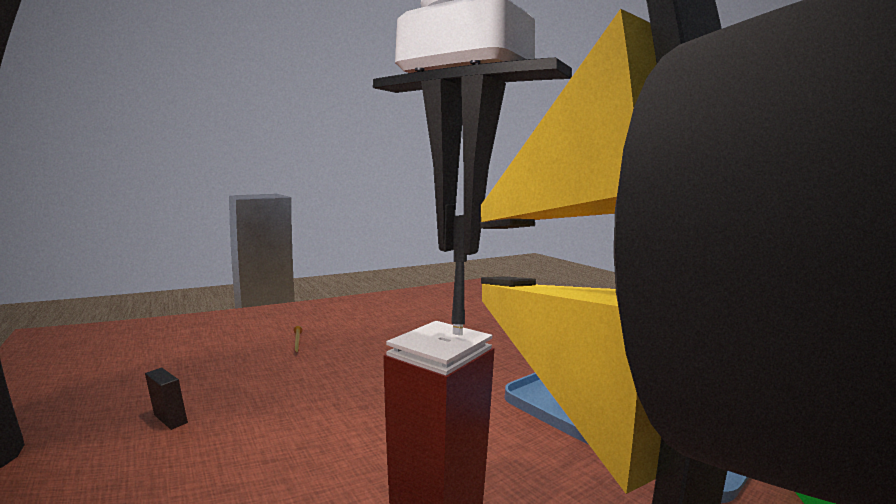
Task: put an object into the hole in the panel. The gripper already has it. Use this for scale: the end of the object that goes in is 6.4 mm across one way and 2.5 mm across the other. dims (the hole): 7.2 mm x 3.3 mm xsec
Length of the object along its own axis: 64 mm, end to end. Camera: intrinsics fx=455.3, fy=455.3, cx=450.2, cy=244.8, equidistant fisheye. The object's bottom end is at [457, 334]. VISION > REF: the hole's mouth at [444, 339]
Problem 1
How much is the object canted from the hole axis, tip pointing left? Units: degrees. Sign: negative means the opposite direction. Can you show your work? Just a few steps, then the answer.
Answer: Tip at [457, 334]
50 mm back along its center line: [460, 240]
If it were straight, that would be at [460, 241]
The difference has a component of 0.2 px right
At about 1.93 px/mm, that's 0.2 / 1.93 = 0.1 mm
Its top leans asin(0.1 / 50) = 0° that way
So: 0
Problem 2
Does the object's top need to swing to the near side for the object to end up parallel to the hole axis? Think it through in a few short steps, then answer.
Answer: If it were straight, the object would be seen about 69° from end-on
It's seen about 83° from end-on
Its top leans 83 - 69 = 14° to the far side, so its tip points to the near side
So: Yes
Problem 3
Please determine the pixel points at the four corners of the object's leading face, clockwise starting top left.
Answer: [452, 334], [455, 334], [463, 335], [459, 335]
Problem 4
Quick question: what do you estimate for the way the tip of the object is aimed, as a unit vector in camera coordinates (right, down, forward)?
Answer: [-0.03, 1.00, -0.08]
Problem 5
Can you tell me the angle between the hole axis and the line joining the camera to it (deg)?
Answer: 69 degrees
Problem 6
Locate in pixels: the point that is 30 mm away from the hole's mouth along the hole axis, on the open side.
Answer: [446, 285]
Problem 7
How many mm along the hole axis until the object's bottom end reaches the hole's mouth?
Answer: 2.6 mm
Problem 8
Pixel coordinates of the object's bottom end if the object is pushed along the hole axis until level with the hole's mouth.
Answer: [457, 339]
